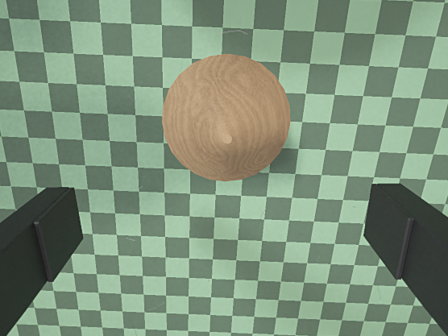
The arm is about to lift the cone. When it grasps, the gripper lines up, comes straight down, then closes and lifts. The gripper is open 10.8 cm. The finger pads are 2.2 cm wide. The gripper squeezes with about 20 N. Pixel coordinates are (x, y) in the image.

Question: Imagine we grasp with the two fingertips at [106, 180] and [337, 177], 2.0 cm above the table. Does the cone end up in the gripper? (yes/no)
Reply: no
